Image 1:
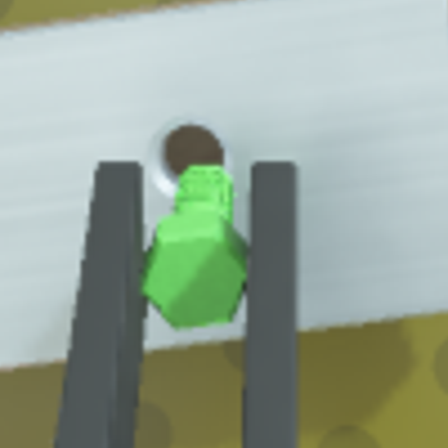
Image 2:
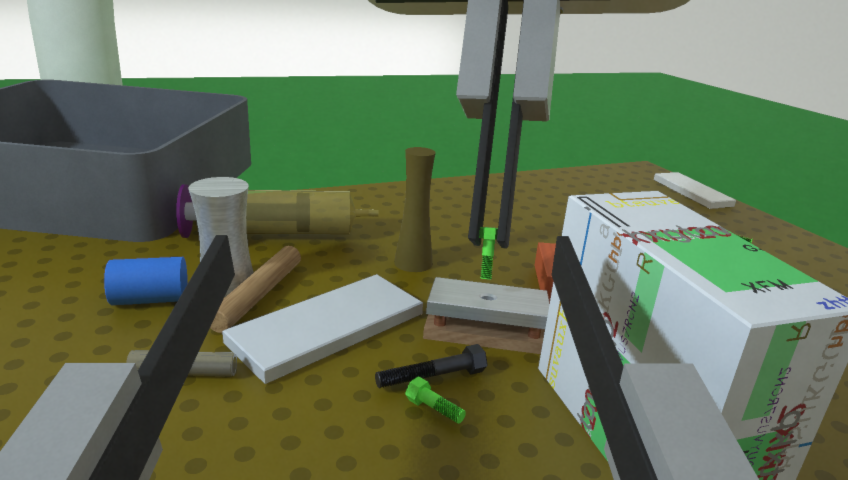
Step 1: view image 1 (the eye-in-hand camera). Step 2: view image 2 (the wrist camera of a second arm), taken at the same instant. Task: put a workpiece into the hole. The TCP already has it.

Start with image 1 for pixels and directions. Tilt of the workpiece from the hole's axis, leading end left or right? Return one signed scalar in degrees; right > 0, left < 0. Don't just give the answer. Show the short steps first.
Leading end at (205, 191)
20 mm back along its center line: (195, 275)
If it were straight, that would be at (177, 221)
The difference has a component of 16.8 px right
At about 13.16 px/mm, that's 16.8 / 13.16 = 1.3 mm
Its rear end leans asin(1.3 / 20) = 4° that way, so its leading end points left
Answer: -4

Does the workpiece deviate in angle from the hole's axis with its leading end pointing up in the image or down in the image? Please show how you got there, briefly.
Leading end at (205, 191)
20 mm back along its center line: (195, 275)
If it were straight, that would be at (177, 221)
The difference has a component of 54.7 px down in the image
At about 13.1 px/mm, that's 54.7 / 13.1 = 4.2 mm
Its rear end leans asin(4.2 / 20) = 12° that way, so its leading end points up in the image
Answer: up

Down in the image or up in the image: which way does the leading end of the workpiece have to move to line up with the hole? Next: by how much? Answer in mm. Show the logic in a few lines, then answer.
Leading end at (205, 191), hole at (190, 158)
Gap along the axis ≈ 7.1 mm
Pushed straight in, it lands at (214, 182)
Its miss has a component of 23.9 px down in the image
Scale that way ≈ 11.39 px/mm
Offset = 23.9 / 11.39 = 2.1 mm
Answer: 2.1 mm up

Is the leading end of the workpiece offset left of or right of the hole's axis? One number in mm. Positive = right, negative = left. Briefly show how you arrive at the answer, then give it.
Leading end at (205, 191), hole at (190, 158)
Gap along the axis ≈ 7.1 mm
Pushed straight in, it lands at (214, 182)
Its miss has a component of 23.7 px right
Scale that way ≈ 11.4 px/mm
Offset = 23.7 / 11.4 = 2.1 mm
Answer: 2.1
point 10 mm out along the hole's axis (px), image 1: (176, 169)
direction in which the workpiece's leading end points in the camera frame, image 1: [-0.01, -0.31, 0.95]
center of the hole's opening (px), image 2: (488, 296)
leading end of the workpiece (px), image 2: (486, 278)
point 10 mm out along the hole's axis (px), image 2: (490, 274)
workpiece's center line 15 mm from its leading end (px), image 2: (488, 242)
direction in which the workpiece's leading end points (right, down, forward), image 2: [-0.07, 1.00, 0.06]
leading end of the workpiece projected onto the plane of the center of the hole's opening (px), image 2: (484, 294)

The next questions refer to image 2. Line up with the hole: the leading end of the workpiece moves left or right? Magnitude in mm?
1.8 mm right
